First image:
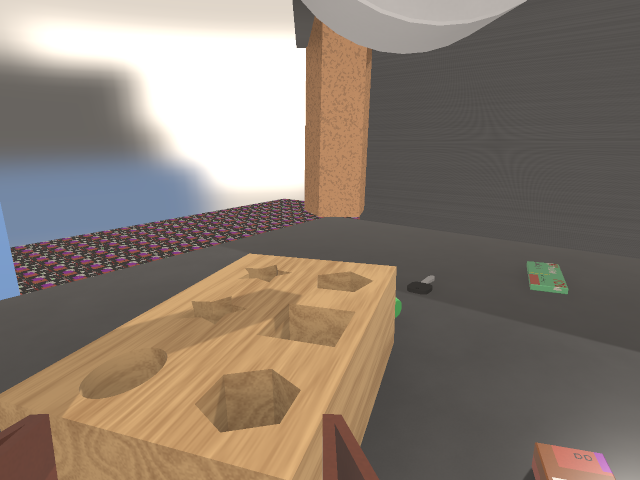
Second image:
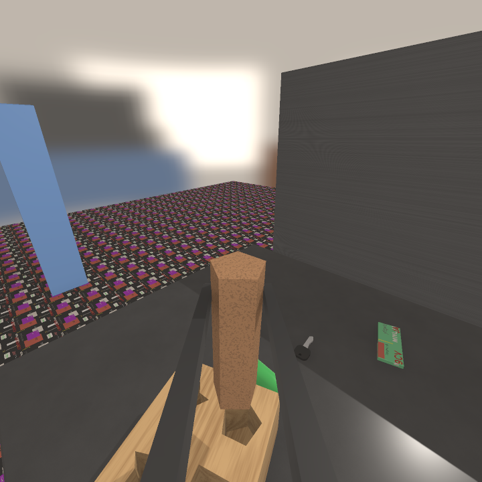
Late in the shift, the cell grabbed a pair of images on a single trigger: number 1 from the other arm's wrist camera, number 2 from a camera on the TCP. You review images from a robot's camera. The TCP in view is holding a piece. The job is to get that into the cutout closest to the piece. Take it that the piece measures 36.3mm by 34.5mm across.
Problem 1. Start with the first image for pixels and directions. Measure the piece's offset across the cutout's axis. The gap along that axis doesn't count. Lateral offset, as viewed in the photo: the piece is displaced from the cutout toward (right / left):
Left
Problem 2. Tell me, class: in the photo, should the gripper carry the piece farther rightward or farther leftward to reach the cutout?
It should carry it farther rightward.
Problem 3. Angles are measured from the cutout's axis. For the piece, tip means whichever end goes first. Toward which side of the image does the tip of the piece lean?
Left
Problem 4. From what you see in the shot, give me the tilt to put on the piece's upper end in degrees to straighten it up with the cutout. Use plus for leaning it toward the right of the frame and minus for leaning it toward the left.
-2°
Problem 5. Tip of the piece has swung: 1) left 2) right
1
